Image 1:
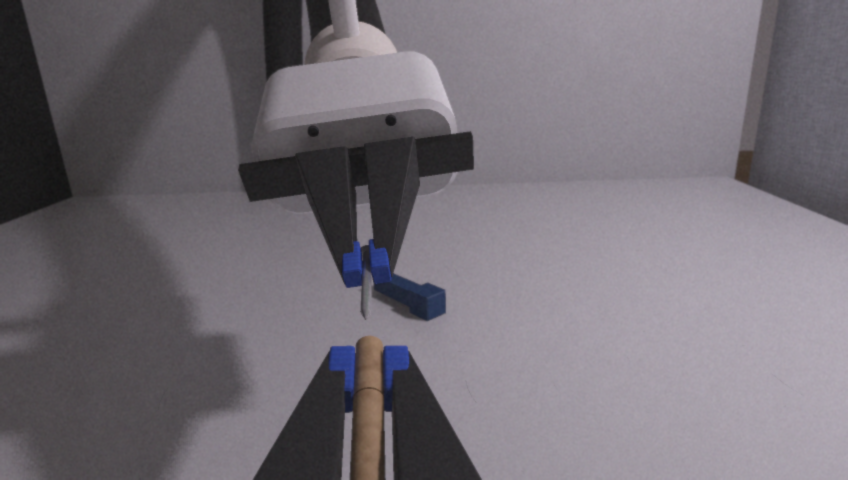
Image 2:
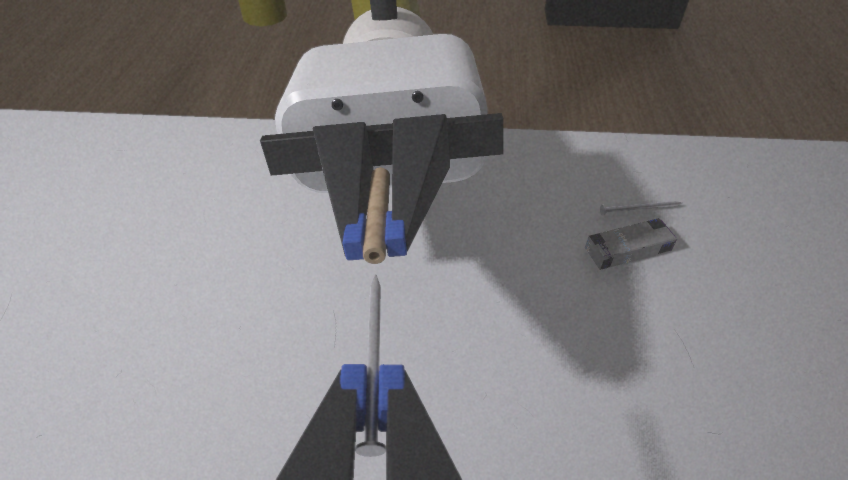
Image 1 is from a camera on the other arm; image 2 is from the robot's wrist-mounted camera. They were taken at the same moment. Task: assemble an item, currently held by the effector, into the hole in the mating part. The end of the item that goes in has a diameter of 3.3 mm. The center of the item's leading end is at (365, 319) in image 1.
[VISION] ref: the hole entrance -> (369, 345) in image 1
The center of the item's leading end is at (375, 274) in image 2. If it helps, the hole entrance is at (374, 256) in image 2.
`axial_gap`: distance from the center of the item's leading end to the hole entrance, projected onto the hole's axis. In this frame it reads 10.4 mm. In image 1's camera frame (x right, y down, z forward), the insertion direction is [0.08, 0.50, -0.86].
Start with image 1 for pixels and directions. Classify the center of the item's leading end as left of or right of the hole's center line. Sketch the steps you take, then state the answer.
Tip at (365, 319), hole at (369, 345)
Gap along the axis ≈ 10.4 mm
Pushed straight in, it lands at (364, 342)
Its miss has a component of 4.4 px left
Scale that way ≈ 3.66 px/mm
Offset = 4.4 / 3.66 = 1.2 mm
=> left
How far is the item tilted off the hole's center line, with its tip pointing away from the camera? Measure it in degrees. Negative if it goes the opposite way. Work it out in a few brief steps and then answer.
Tip at (365, 319)
50 mm back along its center line: (367, 257)
If it were straight, that would be at (367, 236)
The difference has a component of 20.3 px away from the camera
At about 2.31 px/mm, that's 20.3 / 2.31 = 8.8 mm
Its rear end leans asin(8.8 / 50) = 10° that way, so its tip points towards the camera
=> -10
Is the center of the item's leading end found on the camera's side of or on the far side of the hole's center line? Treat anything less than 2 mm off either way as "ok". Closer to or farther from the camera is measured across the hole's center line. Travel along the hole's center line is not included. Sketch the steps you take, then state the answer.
Image 1: tip at (365, 319), hole at (369, 345)
Image 2: tip at (375, 274), hole at (374, 256)
Let g be the gap along the axis, d the offset away from image 1's camera, and s the offset to the right in image 1
s ≈ -1.2 mm
In image 1 it looks 7.5 mm out along the axis: 0.65 g - 0.76 d = 7.5
In image 2 it looks 5.7 mm out along the axis: 0.63 g + 0.75 d + 0.17 s = 5.7
Solving: g = 10.5 mm, d = -0.9 mm
=> ok
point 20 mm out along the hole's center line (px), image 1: (369, 302)
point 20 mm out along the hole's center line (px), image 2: (370, 299)
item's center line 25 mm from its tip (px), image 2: (373, 345)
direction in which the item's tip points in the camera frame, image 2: [-0.04, -0.74, 0.67]
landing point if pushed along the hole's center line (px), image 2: (377, 253)
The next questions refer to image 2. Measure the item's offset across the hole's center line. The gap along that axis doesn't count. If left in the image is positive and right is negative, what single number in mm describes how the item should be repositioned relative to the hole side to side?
+1.0 mm
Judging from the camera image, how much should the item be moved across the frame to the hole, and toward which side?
1.0 mm toward the left
